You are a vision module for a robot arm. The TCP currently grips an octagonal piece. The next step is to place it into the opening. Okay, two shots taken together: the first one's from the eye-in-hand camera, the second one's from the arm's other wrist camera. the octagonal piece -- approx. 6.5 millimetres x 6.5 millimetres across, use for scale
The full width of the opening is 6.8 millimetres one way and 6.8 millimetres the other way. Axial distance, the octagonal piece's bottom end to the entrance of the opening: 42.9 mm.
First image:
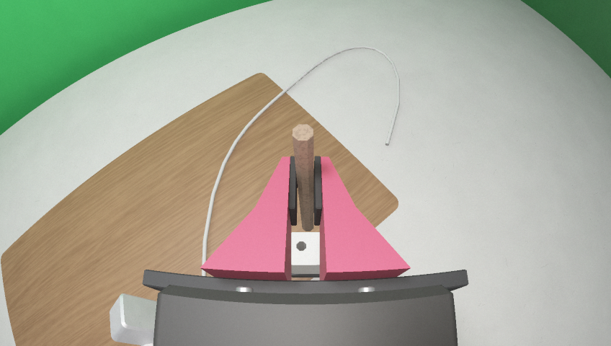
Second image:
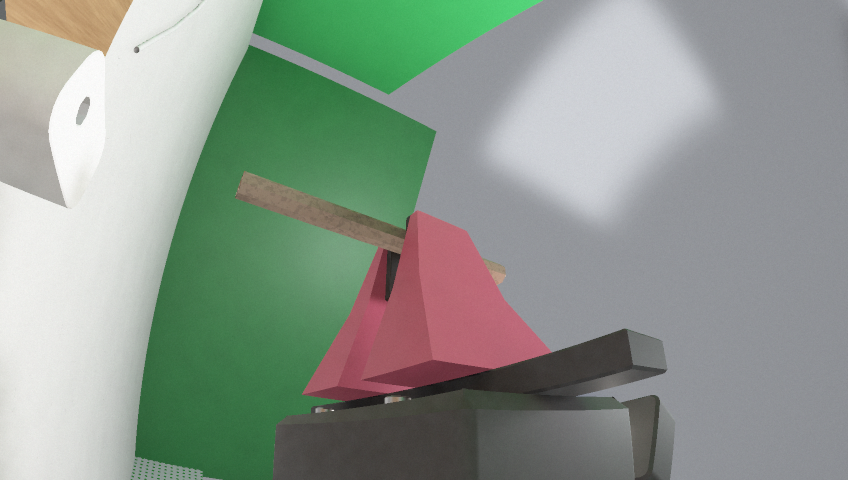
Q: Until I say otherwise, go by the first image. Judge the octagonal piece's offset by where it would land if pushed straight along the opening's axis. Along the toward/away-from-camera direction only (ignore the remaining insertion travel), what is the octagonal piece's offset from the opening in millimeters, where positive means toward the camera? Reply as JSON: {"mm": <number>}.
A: {"mm": 1.1}

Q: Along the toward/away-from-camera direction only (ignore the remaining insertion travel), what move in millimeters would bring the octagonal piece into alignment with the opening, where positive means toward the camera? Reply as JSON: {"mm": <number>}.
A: {"mm": -1.1}
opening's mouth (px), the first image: [301, 245]
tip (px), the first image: [307, 226]
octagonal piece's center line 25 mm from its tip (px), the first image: [307, 208]
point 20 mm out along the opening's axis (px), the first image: [300, 237]
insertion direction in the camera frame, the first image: [0.03, 0.51, 0.86]
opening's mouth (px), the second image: [84, 111]
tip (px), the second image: [239, 184]
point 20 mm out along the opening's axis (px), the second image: [155, 137]
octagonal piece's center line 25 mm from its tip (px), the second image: [332, 217]
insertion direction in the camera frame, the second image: [-0.82, -0.30, -0.49]
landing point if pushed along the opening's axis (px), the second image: [84, 128]
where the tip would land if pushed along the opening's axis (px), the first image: [309, 246]
